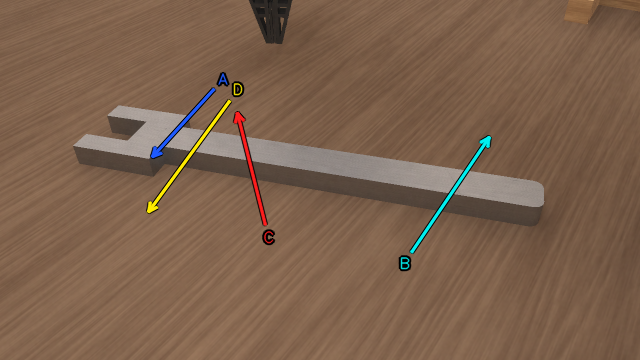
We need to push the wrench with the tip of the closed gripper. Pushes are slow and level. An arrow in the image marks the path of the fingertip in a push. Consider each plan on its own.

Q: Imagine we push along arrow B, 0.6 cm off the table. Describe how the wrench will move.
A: It slides, and turns counterclockwise by about 25° (seen from above).

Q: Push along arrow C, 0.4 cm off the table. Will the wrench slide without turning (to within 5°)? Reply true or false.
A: false
